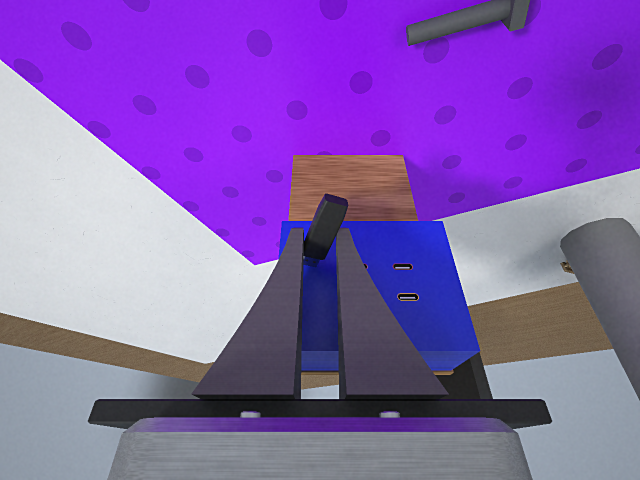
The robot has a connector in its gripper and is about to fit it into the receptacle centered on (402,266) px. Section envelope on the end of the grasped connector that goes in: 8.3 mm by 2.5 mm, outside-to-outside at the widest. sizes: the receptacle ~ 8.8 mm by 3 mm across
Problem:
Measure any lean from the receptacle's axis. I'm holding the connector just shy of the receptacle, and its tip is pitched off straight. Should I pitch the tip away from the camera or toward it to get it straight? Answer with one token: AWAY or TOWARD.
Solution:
AWAY
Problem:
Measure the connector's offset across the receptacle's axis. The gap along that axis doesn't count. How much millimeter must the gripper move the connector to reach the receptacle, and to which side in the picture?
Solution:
43 mm to the right
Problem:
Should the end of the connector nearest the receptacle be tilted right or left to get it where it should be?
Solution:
right
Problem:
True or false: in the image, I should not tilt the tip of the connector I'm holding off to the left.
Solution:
True
